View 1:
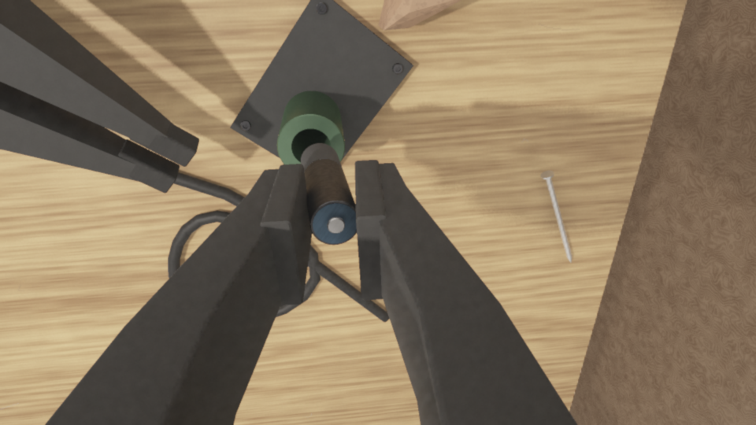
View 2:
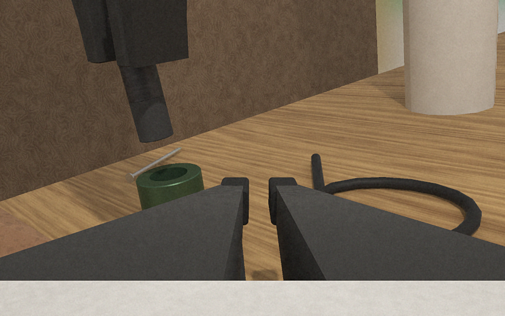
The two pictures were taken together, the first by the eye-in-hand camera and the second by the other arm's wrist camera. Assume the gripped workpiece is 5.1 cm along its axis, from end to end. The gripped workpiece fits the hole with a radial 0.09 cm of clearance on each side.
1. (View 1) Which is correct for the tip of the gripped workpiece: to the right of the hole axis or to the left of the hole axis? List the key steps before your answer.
Tip at (319, 161), hole at (311, 147)
Gap along the axis ≈ 15.4 mm
Pushed straight in, it lands at (319, 146)
Its miss has a component of 8.3 px right
Scale that way ≈ 2.47 px/mm
Offset = 8.3 / 2.47 = 3.4 mm
Answer: right
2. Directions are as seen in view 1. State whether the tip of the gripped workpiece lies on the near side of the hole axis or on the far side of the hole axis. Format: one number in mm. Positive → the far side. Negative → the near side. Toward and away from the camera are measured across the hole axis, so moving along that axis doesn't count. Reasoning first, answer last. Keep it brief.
View 1: tip at (319, 161), hole at (311, 147)
View 2: tip at (156, 138), hole at (168, 173)
Let g be the gap along the axis, d the offset away from view 1's camera, and s the offset to the right in view 1
s ≈ 3.4 mm
In view 1 it looks 4.9 mm out along the axis: 0.35 g + 0.94 d - 0.02 s = 4.9
In view 2 it looks 15.6 mm out along the axis: 0.95 g + 0.13 d + 0.29 s = 15.6
Solving: g = 15.4 mm, d = -0.5 mm
Answer: -0.5
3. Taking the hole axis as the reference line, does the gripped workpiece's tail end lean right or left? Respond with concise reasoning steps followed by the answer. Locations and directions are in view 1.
Tip at (319, 161)
50 mm back along its center line: (335, 224)
If it were straight, that would be at (320, 229)
The difference has a component of 15.4 px right
At about 3.57 px/mm, that's 15.4 / 3.57 = 4.3 mm
Its tail end leans asin(4.3 / 50) = 5° that way, so its tip points left
Answer: right
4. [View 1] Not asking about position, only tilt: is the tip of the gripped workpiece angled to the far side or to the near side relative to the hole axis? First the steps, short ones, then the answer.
If it were straight, the gripped workpiece would be seen about 22° from end-on
It's seen about 21° from end-on
Its tail end leans 22 - 21 = 1° to the near side, so its tip points to the far side
Answer: far side
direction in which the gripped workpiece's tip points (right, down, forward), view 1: [-0.20, -0.45, 0.87]
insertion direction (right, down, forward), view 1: [-0.11, -0.48, 0.87]
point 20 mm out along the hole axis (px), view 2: (159, 128)
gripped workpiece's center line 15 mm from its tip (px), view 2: (147, 102)
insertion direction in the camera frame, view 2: [0.12, 0.94, 0.31]
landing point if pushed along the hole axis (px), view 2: (163, 172)
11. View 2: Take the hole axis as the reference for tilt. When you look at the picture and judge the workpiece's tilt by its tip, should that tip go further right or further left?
The tip should go further left.
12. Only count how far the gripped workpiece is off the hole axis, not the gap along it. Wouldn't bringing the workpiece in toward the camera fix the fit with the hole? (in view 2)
Yes
